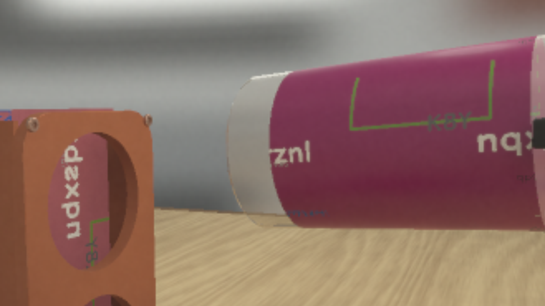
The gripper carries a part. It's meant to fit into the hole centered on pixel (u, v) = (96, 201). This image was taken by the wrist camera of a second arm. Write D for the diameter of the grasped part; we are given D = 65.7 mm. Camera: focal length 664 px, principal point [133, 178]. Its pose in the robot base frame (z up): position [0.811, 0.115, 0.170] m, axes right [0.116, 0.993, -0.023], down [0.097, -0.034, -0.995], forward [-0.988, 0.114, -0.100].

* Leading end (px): [261, 152]
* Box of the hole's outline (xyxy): [47, 132, 138, 271]
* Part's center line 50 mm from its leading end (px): [378, 144]
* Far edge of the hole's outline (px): [138, 201]
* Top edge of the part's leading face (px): [260, 82]
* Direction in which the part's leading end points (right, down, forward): [-0.79, 0.04, 0.61]
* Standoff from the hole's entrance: 79 mm
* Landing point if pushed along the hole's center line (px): [118, 149]
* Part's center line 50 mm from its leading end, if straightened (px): [378, 154]

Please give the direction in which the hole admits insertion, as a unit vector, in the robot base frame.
[-0.69, -0.72, 0.00]

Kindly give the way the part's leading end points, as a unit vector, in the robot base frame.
[-0.69, -0.72, -0.08]

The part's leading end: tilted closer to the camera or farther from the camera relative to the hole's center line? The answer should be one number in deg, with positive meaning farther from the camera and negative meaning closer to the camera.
1

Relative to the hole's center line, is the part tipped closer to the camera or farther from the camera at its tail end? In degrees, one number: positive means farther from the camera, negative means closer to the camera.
-1

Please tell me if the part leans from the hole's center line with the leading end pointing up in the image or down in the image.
Down

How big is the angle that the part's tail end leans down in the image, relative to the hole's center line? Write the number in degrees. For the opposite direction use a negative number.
-5

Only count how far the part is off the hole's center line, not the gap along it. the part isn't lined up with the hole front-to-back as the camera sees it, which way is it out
back, away from the camera

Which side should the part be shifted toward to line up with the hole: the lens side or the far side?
the lens side

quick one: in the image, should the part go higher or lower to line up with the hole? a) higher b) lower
b

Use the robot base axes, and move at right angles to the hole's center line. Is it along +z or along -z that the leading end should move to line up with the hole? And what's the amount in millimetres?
-z, 25 mm
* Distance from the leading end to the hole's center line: 31 mm
